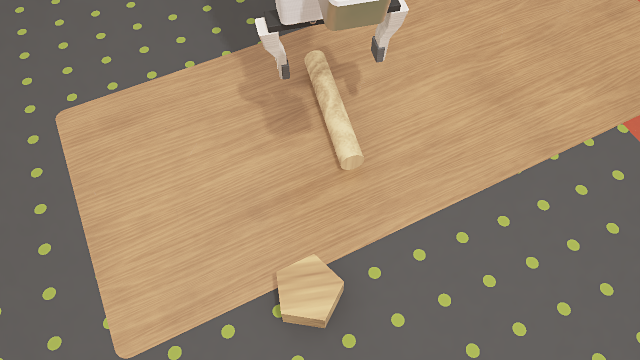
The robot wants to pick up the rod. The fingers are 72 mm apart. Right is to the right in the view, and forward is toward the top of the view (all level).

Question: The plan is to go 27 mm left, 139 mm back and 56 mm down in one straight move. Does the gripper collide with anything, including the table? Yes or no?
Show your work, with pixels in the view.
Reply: Path of the gripper's tip: [331, 64] to [297, 248]
Height above the table: 79 mm to 23 mm
Nothing is in the way.
Answer: No
